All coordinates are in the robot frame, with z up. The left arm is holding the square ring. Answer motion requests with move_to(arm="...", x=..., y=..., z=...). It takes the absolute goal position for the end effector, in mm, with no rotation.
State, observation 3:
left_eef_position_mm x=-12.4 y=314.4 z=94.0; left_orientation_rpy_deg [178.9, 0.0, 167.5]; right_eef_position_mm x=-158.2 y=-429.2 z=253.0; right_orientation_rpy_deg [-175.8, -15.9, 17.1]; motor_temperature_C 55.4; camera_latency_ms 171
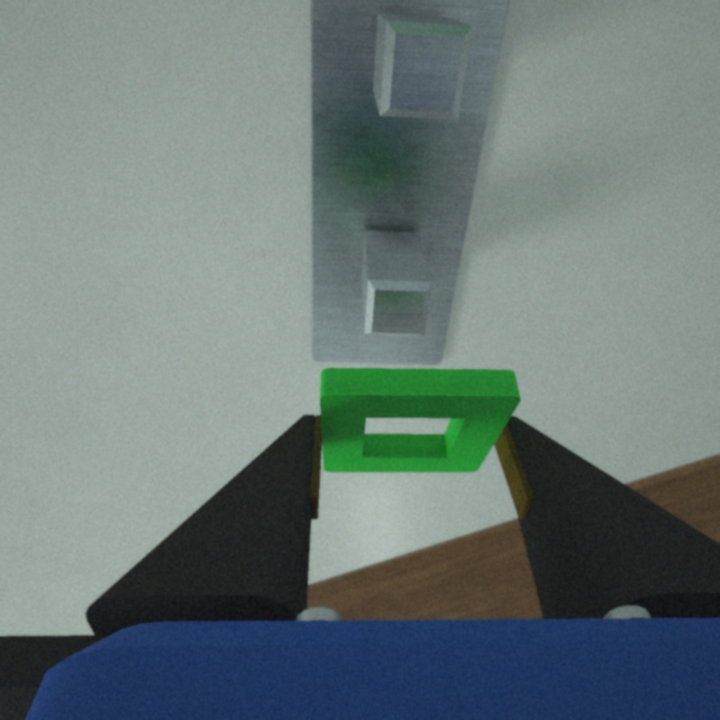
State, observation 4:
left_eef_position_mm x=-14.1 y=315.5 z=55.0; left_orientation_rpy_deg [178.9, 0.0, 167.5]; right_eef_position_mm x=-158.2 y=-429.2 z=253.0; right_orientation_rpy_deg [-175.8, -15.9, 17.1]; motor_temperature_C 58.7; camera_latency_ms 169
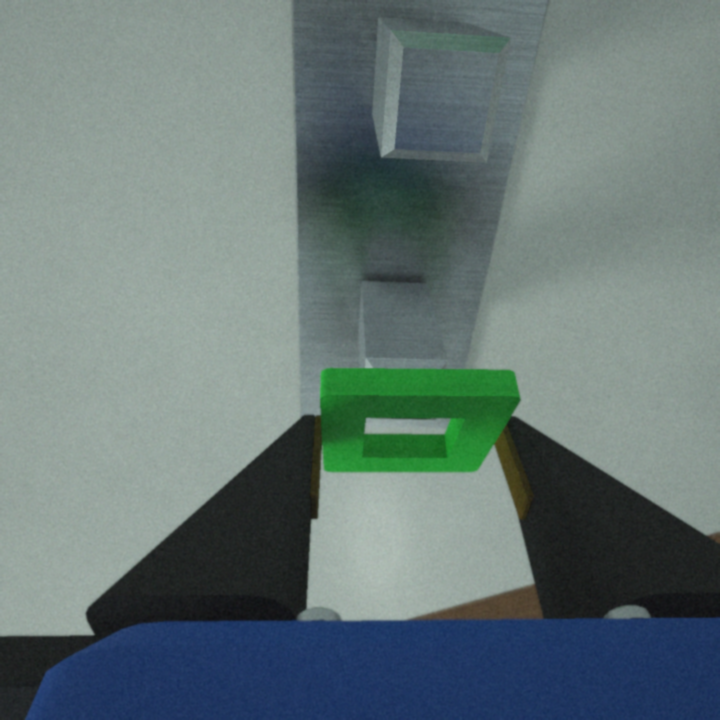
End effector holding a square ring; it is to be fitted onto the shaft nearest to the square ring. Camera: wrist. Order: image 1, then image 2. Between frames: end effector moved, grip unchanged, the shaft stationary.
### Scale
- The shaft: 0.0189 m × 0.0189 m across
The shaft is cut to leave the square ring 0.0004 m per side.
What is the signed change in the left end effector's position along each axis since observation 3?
x=-1.7 y=1.1 z=-39.0
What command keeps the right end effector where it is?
move_to(arm="right", x=-158.2, y=-429.2, z=253.0)
